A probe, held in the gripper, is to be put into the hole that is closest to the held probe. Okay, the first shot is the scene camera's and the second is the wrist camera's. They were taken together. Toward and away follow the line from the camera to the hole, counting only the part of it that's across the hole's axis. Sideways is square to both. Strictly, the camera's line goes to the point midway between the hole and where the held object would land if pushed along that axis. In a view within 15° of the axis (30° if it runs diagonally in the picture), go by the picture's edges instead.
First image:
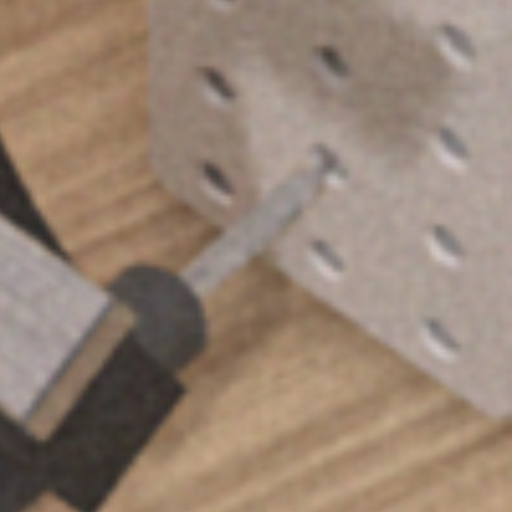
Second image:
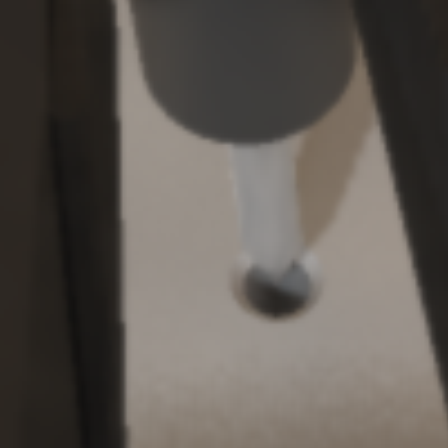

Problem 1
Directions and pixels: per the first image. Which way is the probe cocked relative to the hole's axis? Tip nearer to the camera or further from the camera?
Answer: further
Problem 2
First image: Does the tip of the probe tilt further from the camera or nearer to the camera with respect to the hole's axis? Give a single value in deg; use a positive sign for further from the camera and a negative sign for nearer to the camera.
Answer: 4
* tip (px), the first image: (327, 165)
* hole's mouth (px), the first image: (328, 166)
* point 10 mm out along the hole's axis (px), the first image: (268, 218)
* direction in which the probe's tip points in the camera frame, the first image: [0.63, -0.56, 0.54]
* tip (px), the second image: (276, 281)
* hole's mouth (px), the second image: (276, 279)
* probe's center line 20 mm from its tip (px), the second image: (257, 122)
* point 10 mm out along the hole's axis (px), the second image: (272, 194)
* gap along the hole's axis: 0 mm
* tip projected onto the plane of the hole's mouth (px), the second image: (276, 282)
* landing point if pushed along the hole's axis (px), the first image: (328, 164)
